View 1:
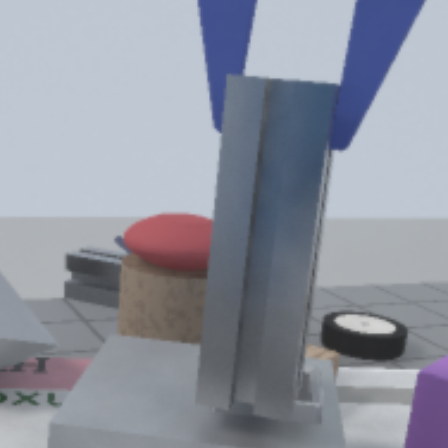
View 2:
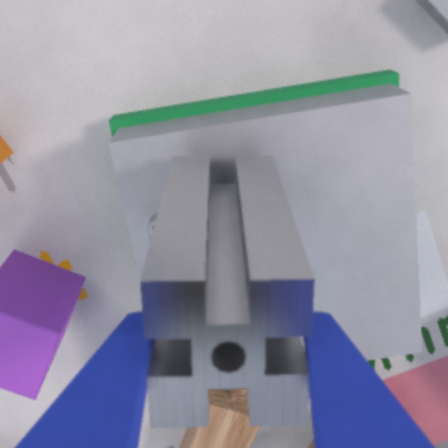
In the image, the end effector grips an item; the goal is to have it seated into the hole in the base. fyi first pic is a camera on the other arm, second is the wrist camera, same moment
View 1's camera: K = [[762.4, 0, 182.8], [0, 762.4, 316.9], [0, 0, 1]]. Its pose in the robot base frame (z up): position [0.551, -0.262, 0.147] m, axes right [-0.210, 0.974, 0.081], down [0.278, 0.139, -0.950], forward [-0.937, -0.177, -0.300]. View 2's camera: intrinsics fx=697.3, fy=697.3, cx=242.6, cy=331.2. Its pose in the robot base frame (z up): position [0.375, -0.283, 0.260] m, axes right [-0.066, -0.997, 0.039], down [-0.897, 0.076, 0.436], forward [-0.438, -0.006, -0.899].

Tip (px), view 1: (250, 395)
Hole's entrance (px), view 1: (268, 377)
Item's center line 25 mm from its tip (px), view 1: (258, 323)
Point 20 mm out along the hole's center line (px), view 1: (275, 324)
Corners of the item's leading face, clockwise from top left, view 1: (216, 372), (300, 387), (288, 421), (194, 403)
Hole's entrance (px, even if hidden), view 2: (215, 268)
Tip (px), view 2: (223, 204)
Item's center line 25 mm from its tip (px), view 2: (223, 229)
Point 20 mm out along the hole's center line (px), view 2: (215, 292)
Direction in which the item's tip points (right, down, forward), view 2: [-0.04, -0.44, 0.90]
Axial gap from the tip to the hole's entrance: 1.2 mm
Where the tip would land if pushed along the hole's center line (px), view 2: (222, 203)
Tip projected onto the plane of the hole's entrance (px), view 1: (249, 398)
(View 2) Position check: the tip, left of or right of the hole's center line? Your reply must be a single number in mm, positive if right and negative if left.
2.9
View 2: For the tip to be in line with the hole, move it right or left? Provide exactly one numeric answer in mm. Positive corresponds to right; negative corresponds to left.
-2.9
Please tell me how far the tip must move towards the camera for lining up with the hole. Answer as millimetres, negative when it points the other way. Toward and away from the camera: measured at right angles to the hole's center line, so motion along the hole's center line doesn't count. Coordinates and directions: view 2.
-21.4
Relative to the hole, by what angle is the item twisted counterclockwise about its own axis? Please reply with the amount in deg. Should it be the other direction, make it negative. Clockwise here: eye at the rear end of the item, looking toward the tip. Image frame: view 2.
-9
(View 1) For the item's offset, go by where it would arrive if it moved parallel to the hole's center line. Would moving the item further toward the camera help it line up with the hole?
No
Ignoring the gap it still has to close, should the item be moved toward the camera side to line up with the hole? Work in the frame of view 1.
No
